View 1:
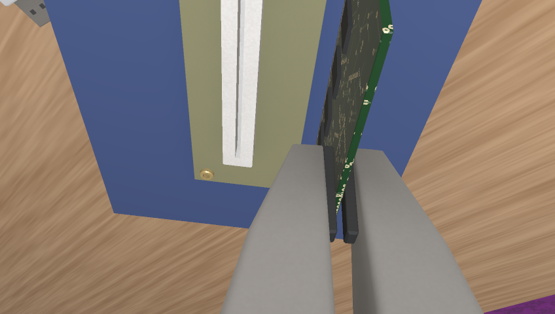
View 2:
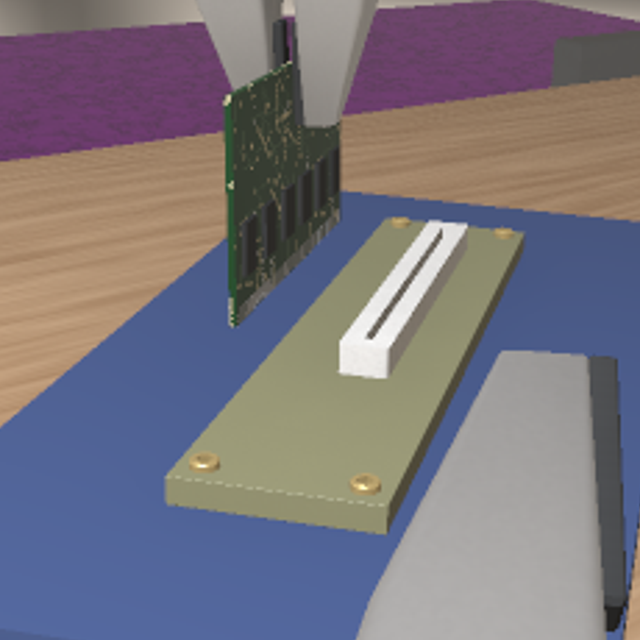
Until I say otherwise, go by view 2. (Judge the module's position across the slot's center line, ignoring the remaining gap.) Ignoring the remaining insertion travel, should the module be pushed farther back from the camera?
Yes.
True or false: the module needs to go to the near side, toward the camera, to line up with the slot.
False
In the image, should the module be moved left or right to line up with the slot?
Right
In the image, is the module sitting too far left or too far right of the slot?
Left
